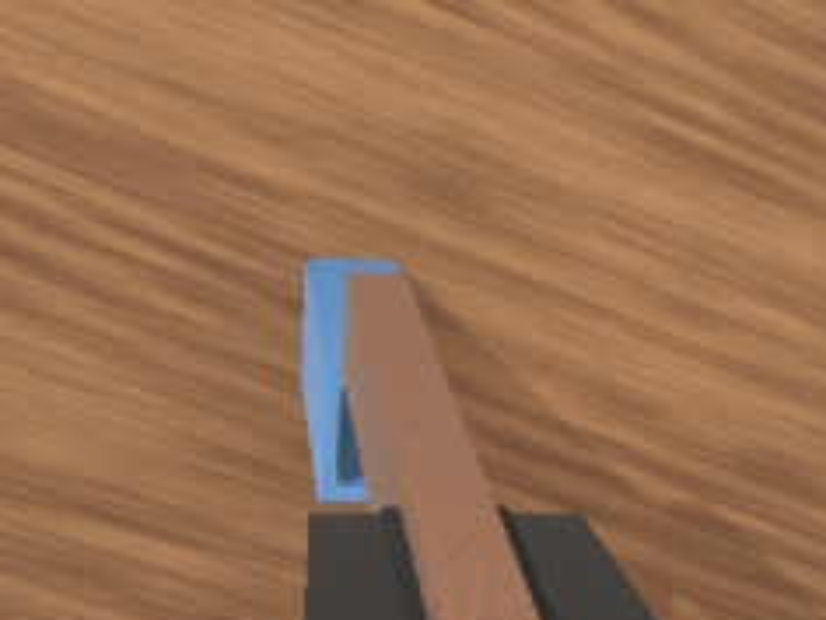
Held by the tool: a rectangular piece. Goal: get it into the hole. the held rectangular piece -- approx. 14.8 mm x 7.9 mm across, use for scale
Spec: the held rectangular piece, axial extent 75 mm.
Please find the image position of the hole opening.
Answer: (375, 435)

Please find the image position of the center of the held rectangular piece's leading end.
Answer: (374, 326)

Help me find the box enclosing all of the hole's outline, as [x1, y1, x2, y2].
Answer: [337, 380, 414, 488]

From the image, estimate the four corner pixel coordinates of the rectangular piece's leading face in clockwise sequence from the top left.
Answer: (346, 273), (407, 273), (400, 378), (341, 377)

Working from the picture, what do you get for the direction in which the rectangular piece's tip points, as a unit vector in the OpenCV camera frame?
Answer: [-0.05, -0.38, 0.92]

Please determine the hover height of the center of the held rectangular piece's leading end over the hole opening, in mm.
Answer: 6.4 mm

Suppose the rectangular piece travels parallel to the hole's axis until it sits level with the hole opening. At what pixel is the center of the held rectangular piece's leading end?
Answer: (368, 308)

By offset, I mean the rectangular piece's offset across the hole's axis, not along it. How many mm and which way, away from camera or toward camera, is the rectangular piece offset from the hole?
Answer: 19.0 mm toward the camera.
